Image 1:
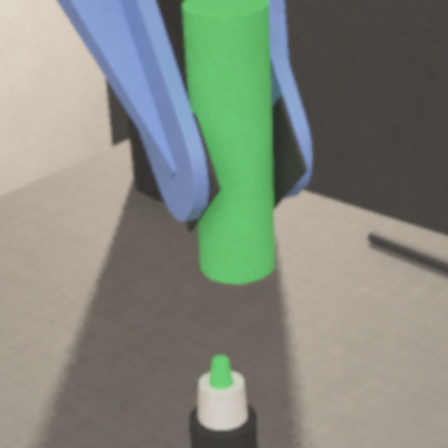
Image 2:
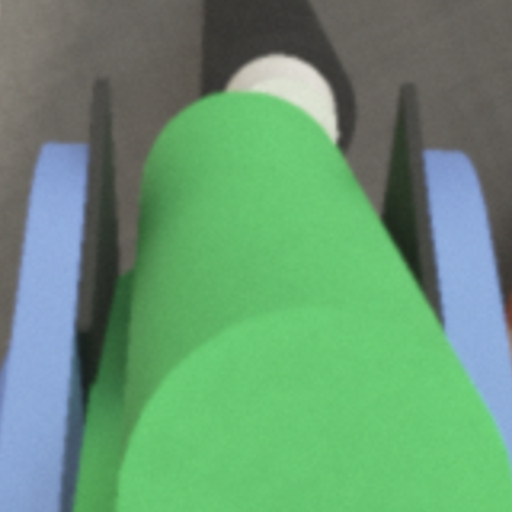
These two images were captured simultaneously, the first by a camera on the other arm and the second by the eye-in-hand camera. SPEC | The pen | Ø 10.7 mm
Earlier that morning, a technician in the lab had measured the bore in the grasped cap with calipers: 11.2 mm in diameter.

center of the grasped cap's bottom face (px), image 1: (237, 265)
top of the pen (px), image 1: (220, 359)
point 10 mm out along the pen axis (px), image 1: (218, 318)
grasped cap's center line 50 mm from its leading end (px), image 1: (225, 6)
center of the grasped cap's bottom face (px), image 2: (244, 196)
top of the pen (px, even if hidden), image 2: (285, 147)
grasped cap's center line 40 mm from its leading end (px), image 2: (292, 407)
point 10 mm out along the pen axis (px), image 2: (292, 177)
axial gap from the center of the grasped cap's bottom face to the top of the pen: 22 mm
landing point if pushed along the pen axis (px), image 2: (238, 129)
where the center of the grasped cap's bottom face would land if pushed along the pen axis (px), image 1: (240, 358)

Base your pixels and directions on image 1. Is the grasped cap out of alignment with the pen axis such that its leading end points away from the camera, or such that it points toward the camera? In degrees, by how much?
away, 2°

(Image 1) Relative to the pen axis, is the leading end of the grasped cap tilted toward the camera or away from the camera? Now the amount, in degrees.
away, 2°

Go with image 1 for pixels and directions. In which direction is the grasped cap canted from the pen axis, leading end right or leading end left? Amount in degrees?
right, 1°

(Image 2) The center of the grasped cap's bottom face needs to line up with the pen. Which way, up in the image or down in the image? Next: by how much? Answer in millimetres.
down, 2 mm
